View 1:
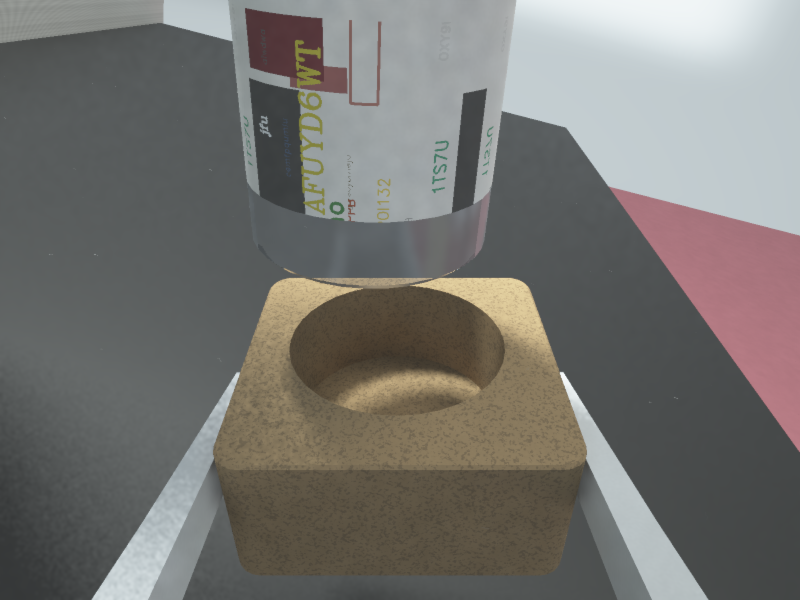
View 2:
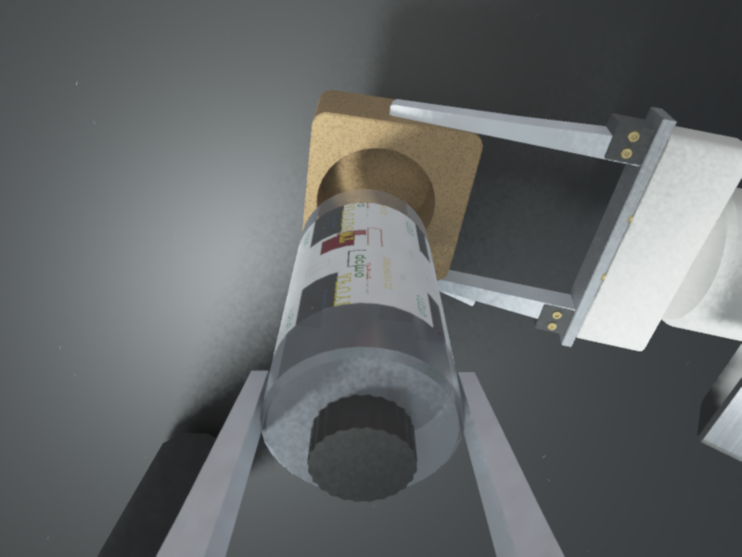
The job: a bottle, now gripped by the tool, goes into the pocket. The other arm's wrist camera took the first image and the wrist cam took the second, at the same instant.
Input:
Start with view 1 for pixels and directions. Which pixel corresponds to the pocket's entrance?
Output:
(397, 340)

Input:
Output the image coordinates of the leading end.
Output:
(369, 233)

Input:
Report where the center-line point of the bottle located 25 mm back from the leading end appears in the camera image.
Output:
(371, 138)

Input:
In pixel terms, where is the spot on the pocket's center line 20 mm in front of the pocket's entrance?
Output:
(397, 279)

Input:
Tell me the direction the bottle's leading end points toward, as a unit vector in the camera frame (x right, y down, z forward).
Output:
[-0.04, 0.84, 0.53]

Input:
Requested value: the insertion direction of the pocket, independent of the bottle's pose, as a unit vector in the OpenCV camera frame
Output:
[0.00, 0.84, 0.54]

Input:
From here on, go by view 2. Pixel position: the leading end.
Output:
(364, 247)

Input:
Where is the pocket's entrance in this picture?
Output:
(375, 205)

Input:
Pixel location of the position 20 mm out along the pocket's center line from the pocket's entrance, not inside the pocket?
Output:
(376, 223)

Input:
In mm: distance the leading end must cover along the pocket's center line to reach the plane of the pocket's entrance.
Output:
31 mm

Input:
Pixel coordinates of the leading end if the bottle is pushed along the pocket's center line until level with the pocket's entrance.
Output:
(364, 216)

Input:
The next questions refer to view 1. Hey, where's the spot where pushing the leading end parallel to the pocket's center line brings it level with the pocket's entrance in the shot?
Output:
(372, 330)

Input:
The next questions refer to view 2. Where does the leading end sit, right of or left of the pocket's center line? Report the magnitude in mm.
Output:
6 mm left

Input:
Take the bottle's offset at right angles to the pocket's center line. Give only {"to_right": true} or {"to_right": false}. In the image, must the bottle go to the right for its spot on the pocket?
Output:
{"to_right": true}

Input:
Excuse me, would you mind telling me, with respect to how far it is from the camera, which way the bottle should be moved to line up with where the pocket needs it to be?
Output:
Nearer the camera

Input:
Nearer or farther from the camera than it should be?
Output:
farther

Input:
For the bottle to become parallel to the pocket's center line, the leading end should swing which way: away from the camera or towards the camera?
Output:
Towards

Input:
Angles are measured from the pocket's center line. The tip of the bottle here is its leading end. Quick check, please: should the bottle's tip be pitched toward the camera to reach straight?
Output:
Yes
